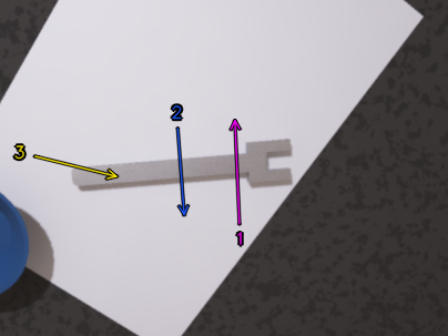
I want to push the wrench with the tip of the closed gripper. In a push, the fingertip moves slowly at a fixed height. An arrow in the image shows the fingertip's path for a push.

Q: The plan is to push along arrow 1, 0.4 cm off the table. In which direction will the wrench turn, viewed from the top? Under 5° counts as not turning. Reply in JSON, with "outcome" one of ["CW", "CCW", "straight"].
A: {"outcome": "CCW"}
